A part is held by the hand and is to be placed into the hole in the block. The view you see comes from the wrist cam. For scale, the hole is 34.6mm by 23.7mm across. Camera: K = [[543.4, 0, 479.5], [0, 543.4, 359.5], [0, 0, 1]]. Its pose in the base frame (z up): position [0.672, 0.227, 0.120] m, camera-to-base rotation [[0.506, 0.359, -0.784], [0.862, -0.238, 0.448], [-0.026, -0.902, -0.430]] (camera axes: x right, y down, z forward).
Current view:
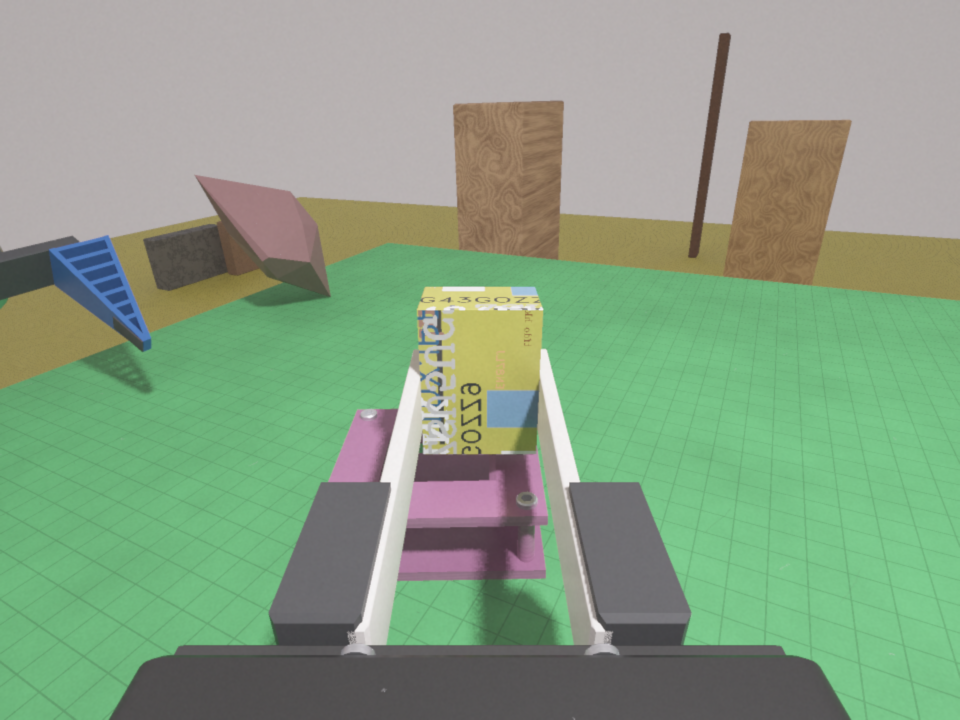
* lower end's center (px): (480, 435)
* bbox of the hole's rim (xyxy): [377, 433, 489, 478]
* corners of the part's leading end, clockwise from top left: (430, 418), (529, 418), (536, 454), (423, 454)
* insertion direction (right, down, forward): [0.03, 0.90, 0.43]
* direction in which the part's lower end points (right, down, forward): [0.00, 0.92, 0.38]
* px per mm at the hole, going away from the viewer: 1.8
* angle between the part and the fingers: 94°
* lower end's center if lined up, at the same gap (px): (434, 430)
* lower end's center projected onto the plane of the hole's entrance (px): (480, 459)

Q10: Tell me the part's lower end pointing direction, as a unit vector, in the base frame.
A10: [0.03, -0.05, -1.00]

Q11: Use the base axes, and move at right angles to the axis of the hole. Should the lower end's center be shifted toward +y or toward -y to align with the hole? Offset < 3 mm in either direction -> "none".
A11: -y

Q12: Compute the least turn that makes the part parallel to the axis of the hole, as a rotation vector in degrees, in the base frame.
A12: [3, 2, 0]

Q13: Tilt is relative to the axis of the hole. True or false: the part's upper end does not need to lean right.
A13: true

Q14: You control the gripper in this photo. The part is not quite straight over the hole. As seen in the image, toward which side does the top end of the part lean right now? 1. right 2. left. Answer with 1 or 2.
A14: 1

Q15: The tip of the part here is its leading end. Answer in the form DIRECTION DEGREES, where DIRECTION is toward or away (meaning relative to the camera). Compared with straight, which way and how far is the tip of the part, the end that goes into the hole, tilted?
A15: toward 3

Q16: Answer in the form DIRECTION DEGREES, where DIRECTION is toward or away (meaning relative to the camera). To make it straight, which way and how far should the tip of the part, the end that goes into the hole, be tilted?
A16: away 3

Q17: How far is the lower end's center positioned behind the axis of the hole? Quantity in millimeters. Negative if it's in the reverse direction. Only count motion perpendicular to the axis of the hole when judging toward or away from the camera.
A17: -4.1

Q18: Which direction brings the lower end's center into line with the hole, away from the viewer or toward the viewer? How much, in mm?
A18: 4.1 mm away
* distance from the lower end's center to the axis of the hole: 14.9 mm
